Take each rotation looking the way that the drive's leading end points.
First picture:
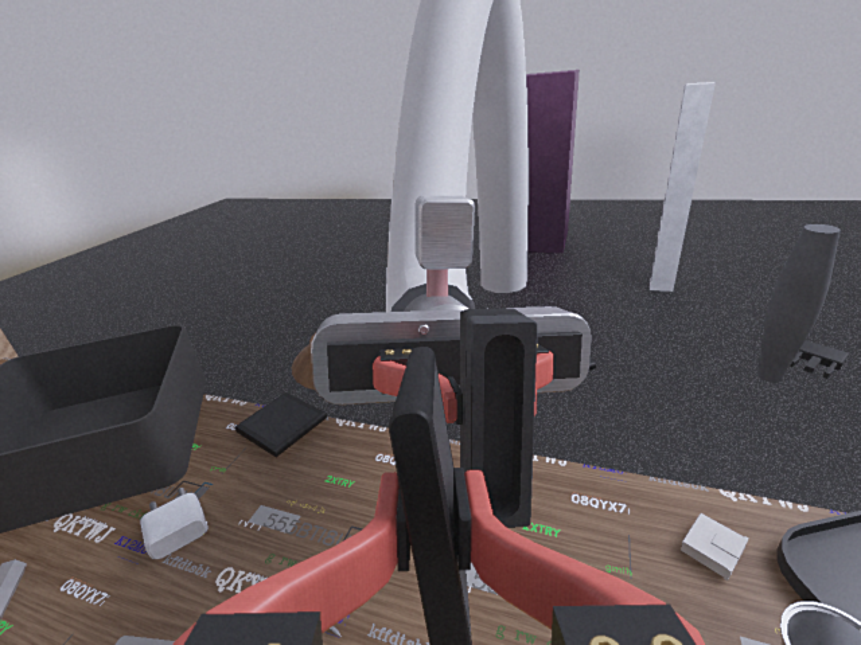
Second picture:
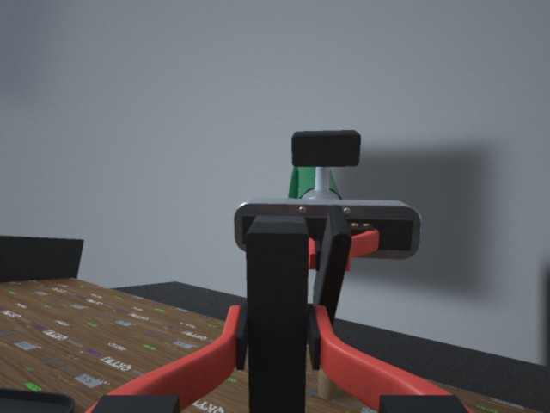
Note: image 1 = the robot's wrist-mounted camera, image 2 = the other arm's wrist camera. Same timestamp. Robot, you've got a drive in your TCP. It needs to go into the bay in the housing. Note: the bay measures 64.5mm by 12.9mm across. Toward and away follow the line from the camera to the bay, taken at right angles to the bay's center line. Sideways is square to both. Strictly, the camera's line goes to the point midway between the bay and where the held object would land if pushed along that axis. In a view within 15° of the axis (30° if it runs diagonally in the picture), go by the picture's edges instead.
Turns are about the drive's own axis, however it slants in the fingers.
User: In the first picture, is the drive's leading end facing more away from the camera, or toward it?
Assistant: Away
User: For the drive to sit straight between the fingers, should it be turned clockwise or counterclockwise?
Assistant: Clockwise
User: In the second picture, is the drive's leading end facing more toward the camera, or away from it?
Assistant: Toward
